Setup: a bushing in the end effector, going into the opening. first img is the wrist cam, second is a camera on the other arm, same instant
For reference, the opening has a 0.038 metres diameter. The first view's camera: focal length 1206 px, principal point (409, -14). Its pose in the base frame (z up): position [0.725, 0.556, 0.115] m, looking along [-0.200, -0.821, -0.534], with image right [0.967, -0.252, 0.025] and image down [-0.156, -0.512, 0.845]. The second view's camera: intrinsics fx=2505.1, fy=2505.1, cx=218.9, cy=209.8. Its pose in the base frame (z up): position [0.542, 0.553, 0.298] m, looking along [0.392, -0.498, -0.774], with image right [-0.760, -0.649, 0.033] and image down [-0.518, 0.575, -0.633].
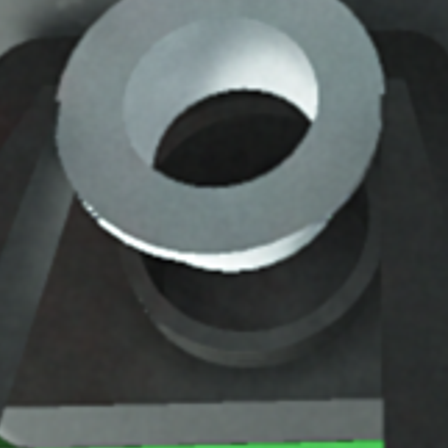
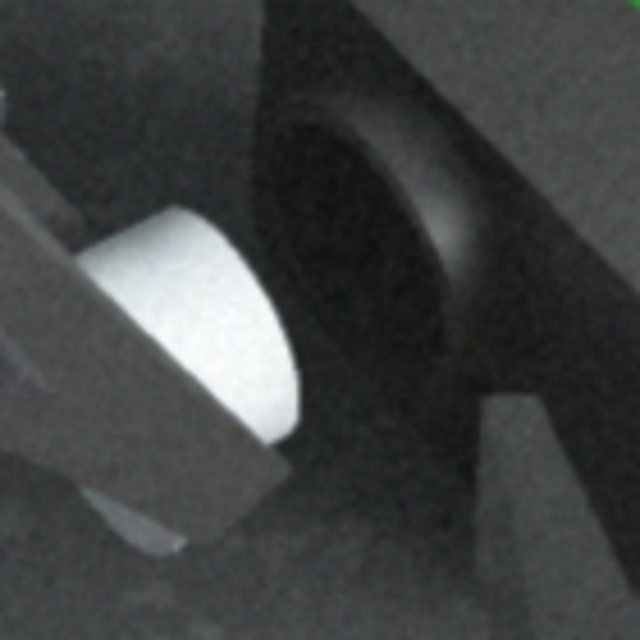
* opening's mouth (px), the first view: (253, 217)
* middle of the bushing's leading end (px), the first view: (239, 164)
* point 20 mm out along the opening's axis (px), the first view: (239, 167)
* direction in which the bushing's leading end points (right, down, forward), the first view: [0.00, 0.54, 0.84]
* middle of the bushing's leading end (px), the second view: (223, 323)
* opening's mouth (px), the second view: (355, 252)
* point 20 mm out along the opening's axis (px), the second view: (230, 319)
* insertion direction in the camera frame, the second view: [0.82, -0.42, 0.38]
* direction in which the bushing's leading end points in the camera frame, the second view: [0.82, -0.42, 0.38]
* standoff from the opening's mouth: 21.1 mm
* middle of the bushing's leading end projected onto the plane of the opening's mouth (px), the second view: (355, 252)
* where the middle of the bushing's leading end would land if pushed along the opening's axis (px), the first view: (254, 216)

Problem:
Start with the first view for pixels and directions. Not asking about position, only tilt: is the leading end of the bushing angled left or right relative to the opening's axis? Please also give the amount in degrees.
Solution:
0 degrees
